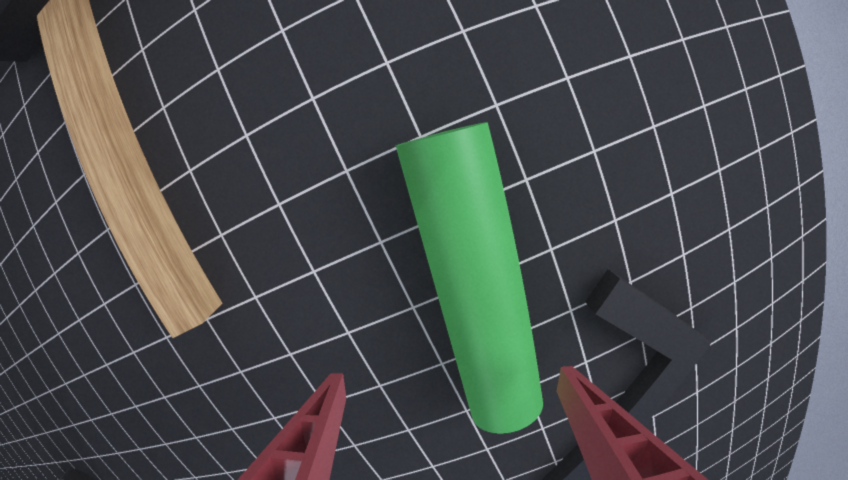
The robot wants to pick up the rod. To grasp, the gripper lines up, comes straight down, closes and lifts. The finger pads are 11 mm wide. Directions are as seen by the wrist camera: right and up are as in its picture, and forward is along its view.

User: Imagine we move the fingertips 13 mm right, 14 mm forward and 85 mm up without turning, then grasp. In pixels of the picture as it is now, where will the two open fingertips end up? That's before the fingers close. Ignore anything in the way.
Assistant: [385, 142] and [580, 145]

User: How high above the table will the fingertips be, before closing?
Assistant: 17 mm

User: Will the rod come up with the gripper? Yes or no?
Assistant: Yes

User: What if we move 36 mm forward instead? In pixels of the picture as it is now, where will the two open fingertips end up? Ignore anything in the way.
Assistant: [360, 356] and [532, 352]

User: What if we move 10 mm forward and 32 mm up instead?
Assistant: [347, 291] and [554, 286]
